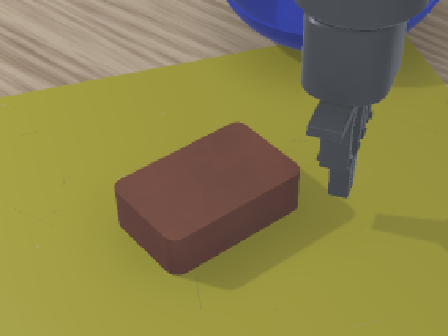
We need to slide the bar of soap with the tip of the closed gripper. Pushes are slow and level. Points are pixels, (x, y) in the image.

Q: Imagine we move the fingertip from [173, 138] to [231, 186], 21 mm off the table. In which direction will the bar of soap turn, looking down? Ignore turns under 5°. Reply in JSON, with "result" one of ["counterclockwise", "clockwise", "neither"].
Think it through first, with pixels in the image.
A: In the image, it goes mostly right.
The center of mass is at [208, 195]. Projected to the push's height, it's at [207, 185].
The push's line passes above the center of mass.
Pushing right, above the center of mass, turns it clockwise.
Answer: {"result": "clockwise"}
